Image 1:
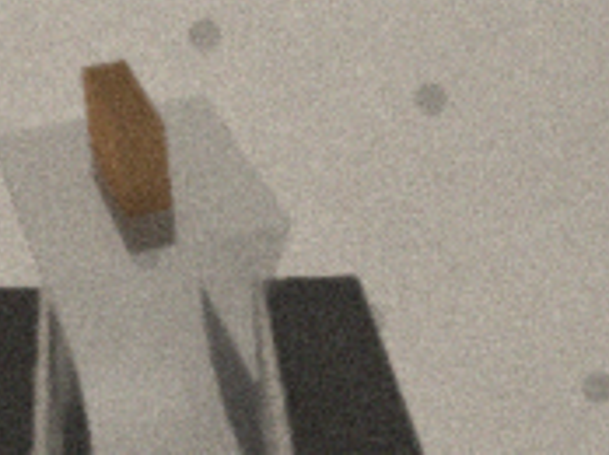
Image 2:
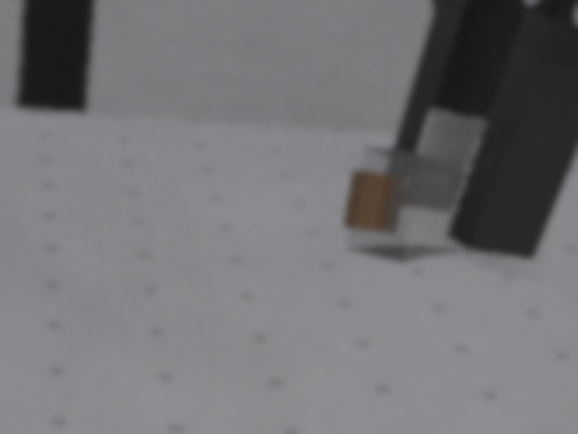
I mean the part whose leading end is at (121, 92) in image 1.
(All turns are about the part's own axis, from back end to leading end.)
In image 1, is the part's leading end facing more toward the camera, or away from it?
Toward
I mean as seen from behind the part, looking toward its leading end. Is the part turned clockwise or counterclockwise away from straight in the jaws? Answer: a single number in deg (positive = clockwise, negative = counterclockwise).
14
